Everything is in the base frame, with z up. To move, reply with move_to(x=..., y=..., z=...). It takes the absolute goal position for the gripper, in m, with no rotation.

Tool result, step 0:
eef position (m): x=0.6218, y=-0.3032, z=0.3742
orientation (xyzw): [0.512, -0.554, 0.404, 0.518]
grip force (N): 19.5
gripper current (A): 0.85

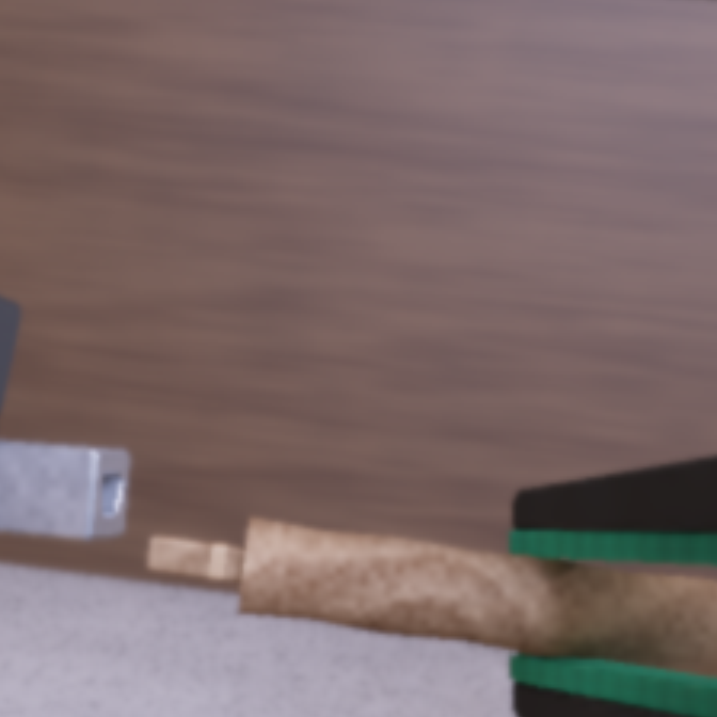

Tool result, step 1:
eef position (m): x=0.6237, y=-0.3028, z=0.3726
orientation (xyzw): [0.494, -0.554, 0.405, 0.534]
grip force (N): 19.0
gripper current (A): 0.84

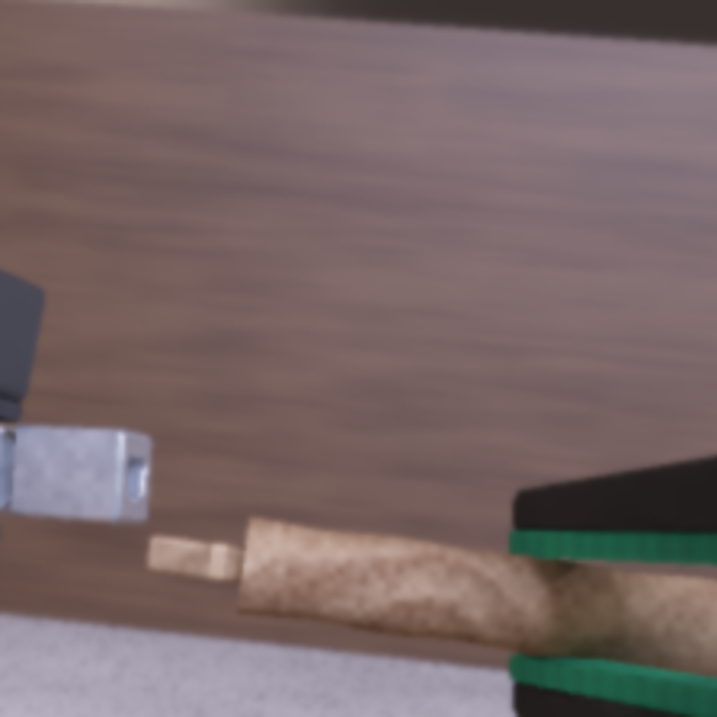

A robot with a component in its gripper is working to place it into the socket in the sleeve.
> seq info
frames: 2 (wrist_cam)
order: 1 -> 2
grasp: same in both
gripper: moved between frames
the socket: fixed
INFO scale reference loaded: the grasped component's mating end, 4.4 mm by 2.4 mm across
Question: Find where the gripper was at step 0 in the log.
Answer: x=0.6218, y=-0.3032, z=0.3742
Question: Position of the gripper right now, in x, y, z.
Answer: x=0.6237, y=-0.3028, z=0.3726
